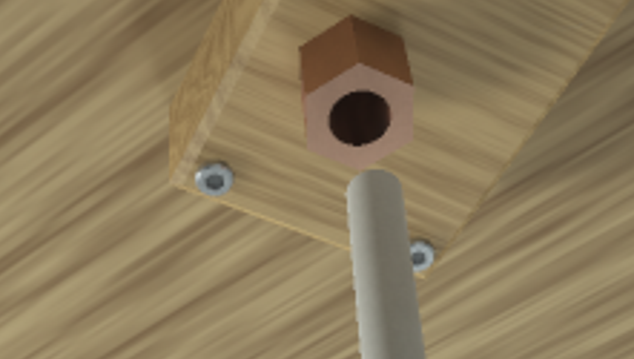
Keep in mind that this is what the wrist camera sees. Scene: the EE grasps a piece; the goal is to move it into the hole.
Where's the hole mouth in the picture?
[359, 118]

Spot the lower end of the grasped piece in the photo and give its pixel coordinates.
[374, 192]

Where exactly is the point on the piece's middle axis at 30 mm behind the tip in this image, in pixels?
[390, 337]

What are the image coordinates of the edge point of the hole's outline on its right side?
[391, 112]

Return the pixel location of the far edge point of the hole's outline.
[364, 145]

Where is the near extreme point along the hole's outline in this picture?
[355, 91]

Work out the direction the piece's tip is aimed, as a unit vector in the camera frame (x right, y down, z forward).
[0.01, -0.74, 0.67]

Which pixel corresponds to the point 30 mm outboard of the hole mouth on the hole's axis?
[382, 251]

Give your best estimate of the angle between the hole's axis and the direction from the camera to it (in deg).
33°

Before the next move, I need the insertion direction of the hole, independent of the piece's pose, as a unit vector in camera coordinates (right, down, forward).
[-0.02, -0.74, 0.67]

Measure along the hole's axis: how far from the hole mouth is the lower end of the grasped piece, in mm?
10.3 mm

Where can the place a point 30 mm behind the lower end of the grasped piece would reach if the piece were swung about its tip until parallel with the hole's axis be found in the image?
[398, 336]

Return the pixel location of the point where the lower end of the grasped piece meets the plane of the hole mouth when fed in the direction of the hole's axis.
[366, 150]

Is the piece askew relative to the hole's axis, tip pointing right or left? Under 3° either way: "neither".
neither

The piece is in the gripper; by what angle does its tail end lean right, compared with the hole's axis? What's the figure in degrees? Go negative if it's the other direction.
-2

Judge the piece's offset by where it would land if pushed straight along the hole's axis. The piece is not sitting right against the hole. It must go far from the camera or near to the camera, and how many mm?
Near to the camera, by 5.4 mm.

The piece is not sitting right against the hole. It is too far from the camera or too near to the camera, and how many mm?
Too far from the camera, by 5.4 mm.
